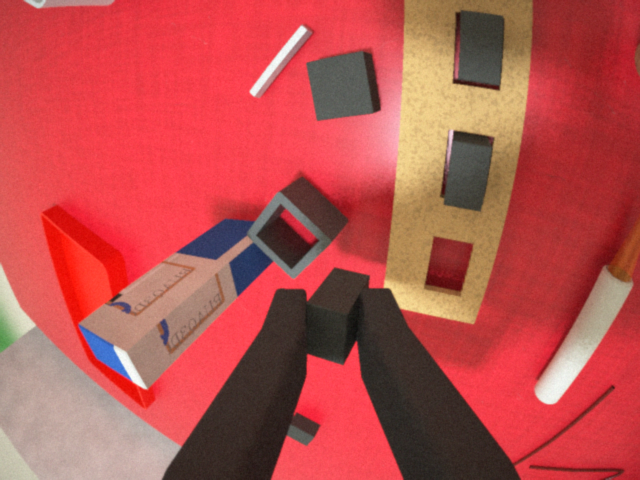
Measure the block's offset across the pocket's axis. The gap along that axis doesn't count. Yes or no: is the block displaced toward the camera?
No

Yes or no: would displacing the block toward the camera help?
Yes

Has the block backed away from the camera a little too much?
Yes

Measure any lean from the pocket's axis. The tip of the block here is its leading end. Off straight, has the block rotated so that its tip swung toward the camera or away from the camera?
Away from the camera

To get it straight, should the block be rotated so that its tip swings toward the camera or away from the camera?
Toward the camera

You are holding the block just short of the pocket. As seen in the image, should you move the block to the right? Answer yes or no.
Yes
